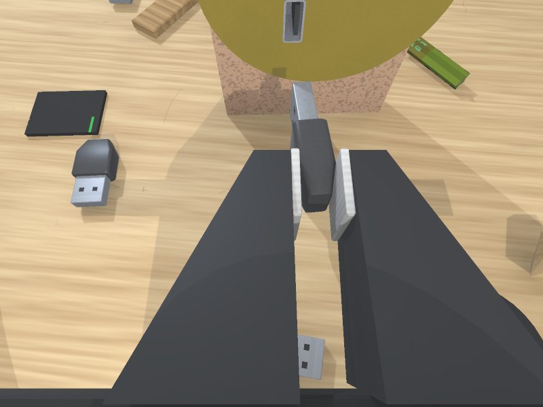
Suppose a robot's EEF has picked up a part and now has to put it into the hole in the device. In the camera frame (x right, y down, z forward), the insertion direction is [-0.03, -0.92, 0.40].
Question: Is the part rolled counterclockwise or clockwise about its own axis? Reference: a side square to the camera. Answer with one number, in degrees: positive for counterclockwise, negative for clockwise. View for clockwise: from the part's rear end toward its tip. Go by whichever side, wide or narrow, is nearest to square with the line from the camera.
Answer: -11
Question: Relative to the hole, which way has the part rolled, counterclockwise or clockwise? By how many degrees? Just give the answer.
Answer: 0°
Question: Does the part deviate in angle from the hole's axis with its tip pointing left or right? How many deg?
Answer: 4° left
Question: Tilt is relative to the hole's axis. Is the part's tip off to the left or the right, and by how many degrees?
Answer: The left, 4°
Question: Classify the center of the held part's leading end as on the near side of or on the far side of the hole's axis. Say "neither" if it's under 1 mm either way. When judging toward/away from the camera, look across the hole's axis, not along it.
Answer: neither
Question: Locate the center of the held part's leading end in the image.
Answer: [299, 98]
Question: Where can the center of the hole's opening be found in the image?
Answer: [293, 22]
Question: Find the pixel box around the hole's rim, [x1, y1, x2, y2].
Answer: [284, 1, 304, 41]
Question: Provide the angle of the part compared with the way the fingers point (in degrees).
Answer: 6
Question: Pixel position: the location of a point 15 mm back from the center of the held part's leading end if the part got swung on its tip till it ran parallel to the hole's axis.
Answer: [303, 149]
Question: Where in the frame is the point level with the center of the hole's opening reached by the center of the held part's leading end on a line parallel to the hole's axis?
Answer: [293, 22]
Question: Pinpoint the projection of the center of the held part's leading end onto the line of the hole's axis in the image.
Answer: [299, 98]
